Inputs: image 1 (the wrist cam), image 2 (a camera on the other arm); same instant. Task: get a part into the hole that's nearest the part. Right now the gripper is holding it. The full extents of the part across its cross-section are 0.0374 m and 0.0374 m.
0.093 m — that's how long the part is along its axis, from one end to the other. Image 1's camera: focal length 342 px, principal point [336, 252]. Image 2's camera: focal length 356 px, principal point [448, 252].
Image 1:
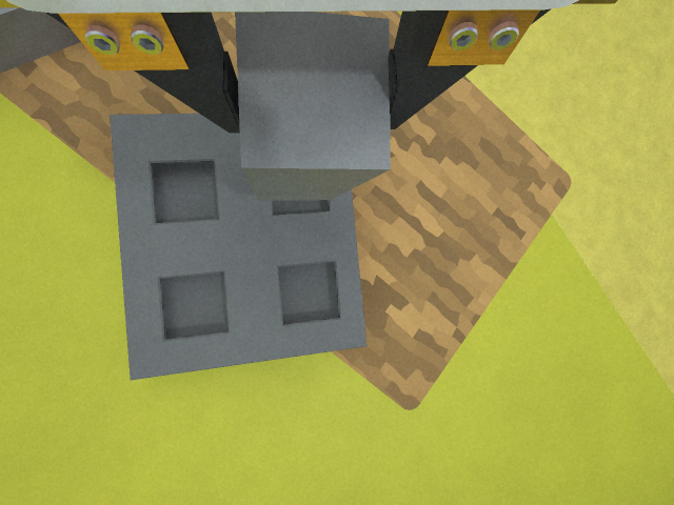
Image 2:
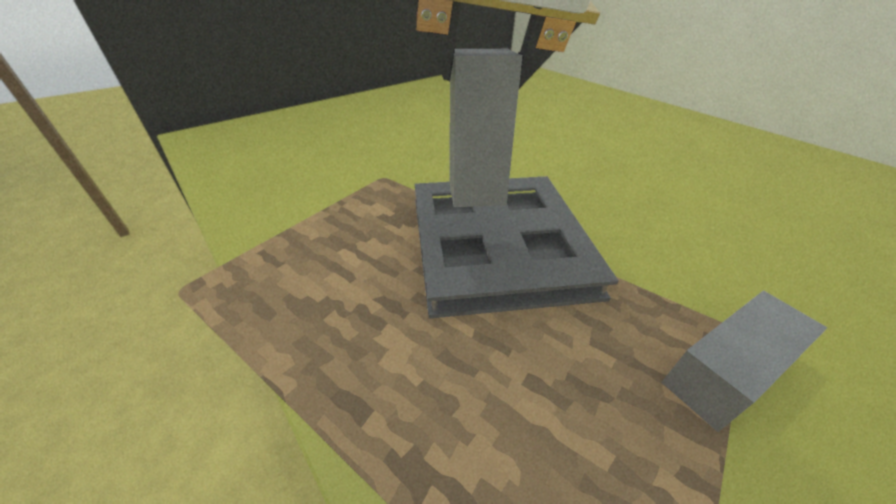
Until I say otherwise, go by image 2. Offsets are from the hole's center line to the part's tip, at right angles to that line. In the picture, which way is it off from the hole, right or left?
right
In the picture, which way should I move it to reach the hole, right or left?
left
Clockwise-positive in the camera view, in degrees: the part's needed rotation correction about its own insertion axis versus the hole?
-3°
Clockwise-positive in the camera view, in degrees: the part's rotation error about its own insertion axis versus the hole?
3°
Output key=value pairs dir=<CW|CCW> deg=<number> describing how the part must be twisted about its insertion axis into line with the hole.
dir=CCW deg=3
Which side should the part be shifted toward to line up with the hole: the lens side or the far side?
the lens side
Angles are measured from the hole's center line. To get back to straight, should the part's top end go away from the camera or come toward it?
Toward
